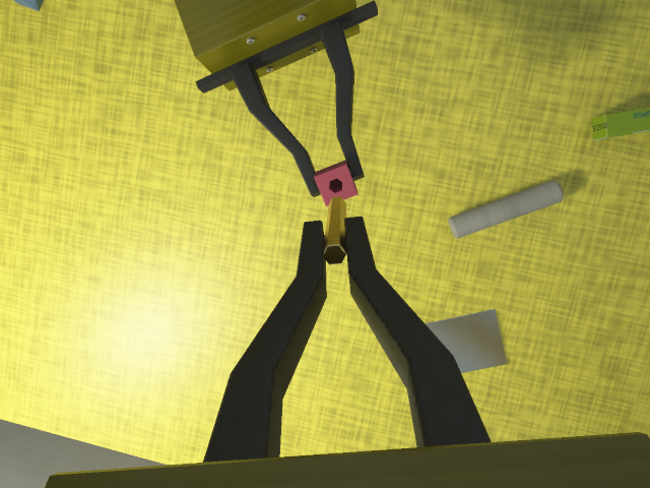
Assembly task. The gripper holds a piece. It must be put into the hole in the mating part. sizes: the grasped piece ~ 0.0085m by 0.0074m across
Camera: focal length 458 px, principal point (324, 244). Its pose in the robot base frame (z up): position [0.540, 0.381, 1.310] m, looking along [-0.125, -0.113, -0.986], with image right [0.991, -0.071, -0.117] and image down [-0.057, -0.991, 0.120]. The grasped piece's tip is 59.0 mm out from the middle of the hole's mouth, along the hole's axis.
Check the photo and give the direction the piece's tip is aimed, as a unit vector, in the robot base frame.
[-0.06, 0.22, -0.97]

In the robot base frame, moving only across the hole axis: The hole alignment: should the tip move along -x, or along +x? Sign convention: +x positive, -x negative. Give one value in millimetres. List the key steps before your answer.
Move right ≈ -0.8 mm, along [0.99, -0.08, -0.09]
Move toward the bottom of the picture ≈ 0.8 mm, along [-0.09, -0.98, -0.17]
x: -0.8 × 0.99 + 0.8 × -0.09 = -0.9 mm
Answer: -0.9

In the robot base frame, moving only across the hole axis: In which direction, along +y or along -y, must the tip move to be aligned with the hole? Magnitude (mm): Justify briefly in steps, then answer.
Move right ≈ -0.8 mm, along [0.99, -0.08, -0.09]
Move toward the bottom of the picture ≈ 0.8 mm, along [-0.09, -0.98, -0.17]
y: -0.8 × -0.08 + 0.8 × -0.98 = -0.7 mm
Answer: -y, 0.7 mm

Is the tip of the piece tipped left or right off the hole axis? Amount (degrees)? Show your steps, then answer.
Tip at (337, 204)
50 mm back along its center line: (335, 236)
If it were straight, that would be at (337, 230)
The difference has a component of 1.9 px left
At about 2.62 px/mm, that's 1.9 / 2.62 = 0.7 mm
Its back end leans asin(0.7 / 50) = 1° that way, so its tip points right
Answer: right, 1°

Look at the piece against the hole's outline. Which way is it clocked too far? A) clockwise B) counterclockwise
A

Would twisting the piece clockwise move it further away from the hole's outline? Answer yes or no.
Yes

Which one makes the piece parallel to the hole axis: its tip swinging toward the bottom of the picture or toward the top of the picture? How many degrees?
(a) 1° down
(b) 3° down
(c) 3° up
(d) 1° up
b

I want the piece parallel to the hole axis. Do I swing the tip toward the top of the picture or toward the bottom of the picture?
down

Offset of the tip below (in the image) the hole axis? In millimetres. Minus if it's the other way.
-0.8

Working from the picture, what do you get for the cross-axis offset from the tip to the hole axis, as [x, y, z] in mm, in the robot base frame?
[-0.9, -0.8, -0.1]
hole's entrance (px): (336, 185)
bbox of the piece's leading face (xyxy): [330, 197, 344, 210]
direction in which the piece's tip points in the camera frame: [0.04, -0.33, 0.94]
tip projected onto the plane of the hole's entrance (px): (337, 184)
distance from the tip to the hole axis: 1.2 mm
